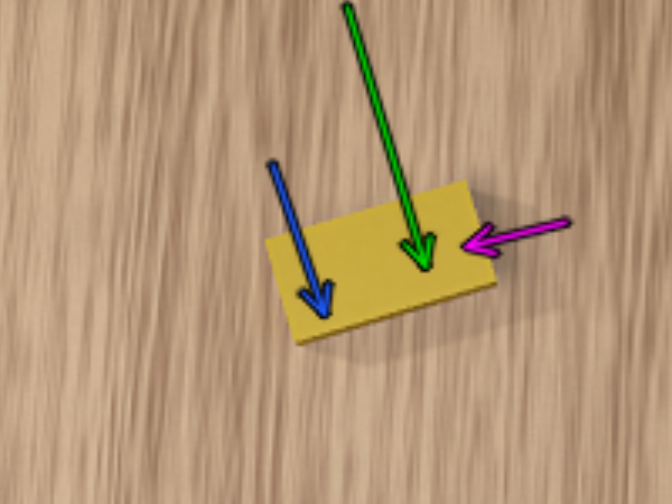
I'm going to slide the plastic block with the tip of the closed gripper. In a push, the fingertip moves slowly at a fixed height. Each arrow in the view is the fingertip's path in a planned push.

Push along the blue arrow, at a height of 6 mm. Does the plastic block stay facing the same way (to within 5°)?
No.
